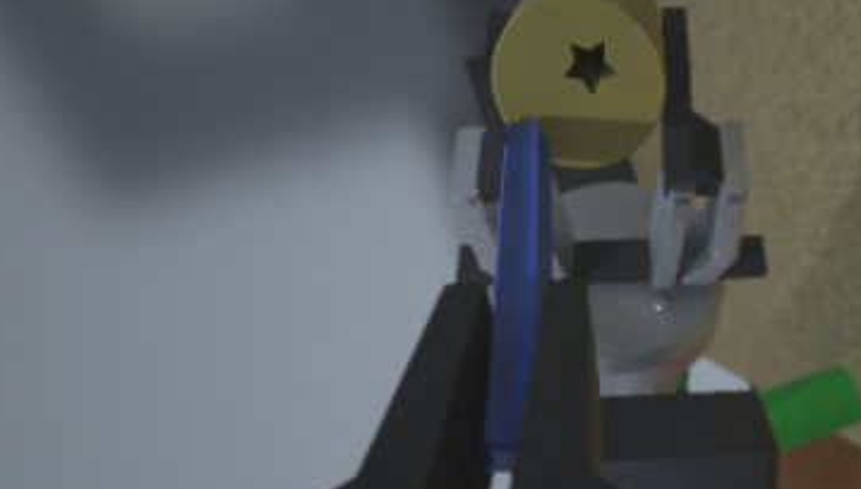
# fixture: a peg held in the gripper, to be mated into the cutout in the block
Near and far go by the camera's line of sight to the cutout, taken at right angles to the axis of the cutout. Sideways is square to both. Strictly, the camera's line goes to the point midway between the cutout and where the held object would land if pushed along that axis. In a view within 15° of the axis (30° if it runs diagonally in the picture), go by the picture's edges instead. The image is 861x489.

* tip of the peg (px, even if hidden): (526, 136)
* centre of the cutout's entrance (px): (589, 66)
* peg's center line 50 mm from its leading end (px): (521, 287)
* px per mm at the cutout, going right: 5.1
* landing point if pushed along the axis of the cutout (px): (526, 134)
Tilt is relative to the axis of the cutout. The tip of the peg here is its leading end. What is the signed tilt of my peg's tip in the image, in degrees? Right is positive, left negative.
-8°
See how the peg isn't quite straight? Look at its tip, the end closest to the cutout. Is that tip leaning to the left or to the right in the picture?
Left
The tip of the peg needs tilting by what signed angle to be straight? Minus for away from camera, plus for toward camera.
-4°
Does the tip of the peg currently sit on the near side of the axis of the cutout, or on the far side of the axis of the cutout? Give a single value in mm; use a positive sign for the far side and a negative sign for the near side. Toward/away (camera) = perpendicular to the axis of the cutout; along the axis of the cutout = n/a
+18.1
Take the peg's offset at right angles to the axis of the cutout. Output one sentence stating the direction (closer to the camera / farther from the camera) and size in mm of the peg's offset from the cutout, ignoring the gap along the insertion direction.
The peg is 18.1 mm farther from the camera.
